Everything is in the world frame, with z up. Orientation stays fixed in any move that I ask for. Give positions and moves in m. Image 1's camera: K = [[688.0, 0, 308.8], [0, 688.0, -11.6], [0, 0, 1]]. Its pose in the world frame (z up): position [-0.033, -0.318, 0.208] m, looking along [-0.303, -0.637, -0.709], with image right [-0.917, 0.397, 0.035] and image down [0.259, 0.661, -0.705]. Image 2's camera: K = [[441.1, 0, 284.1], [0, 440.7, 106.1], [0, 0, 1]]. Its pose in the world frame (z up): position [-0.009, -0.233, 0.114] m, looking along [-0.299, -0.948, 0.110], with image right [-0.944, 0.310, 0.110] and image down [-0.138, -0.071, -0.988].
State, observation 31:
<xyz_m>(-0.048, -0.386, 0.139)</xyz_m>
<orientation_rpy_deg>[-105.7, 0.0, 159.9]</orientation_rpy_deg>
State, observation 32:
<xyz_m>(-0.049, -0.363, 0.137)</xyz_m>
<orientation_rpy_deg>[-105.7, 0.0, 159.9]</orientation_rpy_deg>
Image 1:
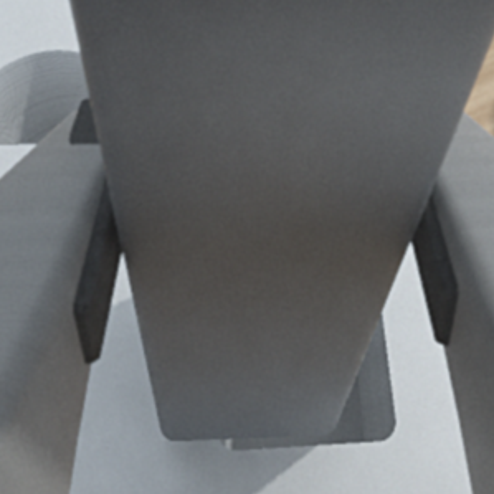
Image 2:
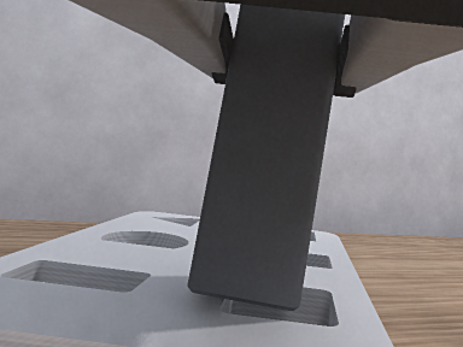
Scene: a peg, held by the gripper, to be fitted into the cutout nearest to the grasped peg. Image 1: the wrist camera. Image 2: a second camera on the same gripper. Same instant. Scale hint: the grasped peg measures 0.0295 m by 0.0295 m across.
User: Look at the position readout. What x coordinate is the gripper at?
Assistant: -0.049

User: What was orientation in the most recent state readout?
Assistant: [-105.7, 0.0, 159.9]

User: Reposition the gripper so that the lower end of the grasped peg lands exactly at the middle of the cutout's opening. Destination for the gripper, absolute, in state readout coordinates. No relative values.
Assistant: (-0.058, -0.359, 0.135)

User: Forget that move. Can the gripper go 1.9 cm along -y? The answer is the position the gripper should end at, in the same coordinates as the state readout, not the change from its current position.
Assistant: (-0.049, -0.382, 0.137)
